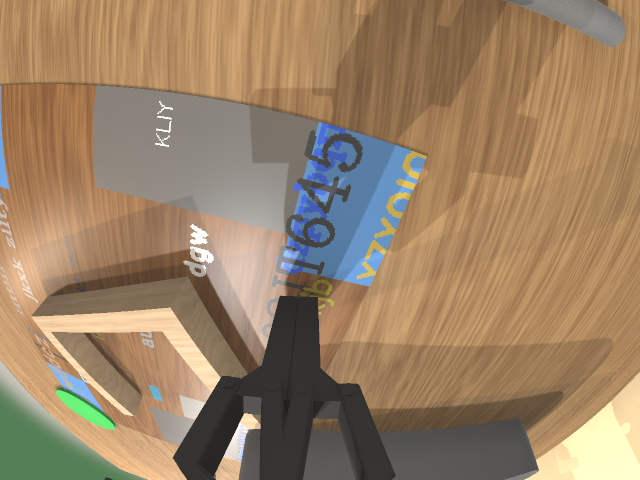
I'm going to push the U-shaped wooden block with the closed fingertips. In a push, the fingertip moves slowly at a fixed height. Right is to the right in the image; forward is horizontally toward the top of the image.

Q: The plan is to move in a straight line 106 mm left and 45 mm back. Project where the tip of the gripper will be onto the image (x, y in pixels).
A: (142, 346)

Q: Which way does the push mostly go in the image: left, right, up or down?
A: left

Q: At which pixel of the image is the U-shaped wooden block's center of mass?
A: (129, 352)

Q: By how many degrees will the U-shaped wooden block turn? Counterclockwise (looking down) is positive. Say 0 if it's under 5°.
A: 0

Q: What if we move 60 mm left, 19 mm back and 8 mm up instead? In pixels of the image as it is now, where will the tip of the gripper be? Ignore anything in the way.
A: (187, 338)
